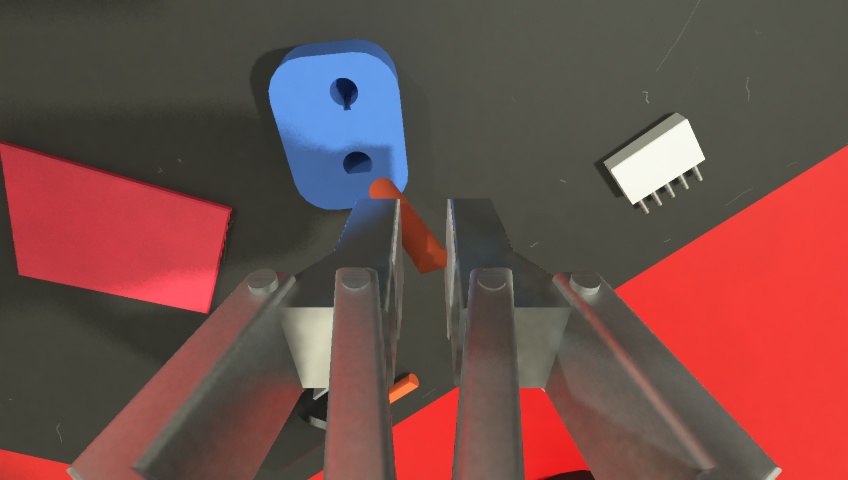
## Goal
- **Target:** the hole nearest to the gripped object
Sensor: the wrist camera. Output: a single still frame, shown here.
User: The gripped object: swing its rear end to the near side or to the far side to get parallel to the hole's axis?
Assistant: far side

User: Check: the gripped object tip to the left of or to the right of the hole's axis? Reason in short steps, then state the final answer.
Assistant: Tip at [381, 189], hole at [357, 164]
Gap along the axis ≈ 9.9 mm
Pushed straight in, it lands at [381, 172]
Its miss has a component of 23.9 px right
Scale that way ≈ 3.4 px/mm
Offset = 23.9 / 3.4 = 7.0 mm
Answer: right

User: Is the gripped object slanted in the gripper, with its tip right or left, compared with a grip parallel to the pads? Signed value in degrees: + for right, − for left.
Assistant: -24

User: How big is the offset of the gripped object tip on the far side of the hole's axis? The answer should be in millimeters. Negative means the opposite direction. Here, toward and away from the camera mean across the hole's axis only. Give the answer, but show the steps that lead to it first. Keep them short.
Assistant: Tip at [381, 189], hole at [357, 164]
Gap along the axis ≈ 9.9 mm
Pushed straight in, it lands at [381, 172]
Its miss has a component of 6.8 px to the far side
Scale that way ≈ 3.01 px/mm
Offset = 6.8 / 3.01 = 2.3 mm
Answer: 2.3

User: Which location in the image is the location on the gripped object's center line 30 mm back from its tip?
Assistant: [425, 251]

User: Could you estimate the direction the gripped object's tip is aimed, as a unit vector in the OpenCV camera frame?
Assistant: [-0.40, -0.55, 0.73]

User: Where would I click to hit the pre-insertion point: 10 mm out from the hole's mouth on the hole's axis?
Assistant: [356, 182]

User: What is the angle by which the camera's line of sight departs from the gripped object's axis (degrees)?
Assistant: 34°

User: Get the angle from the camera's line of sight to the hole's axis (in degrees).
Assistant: 28°
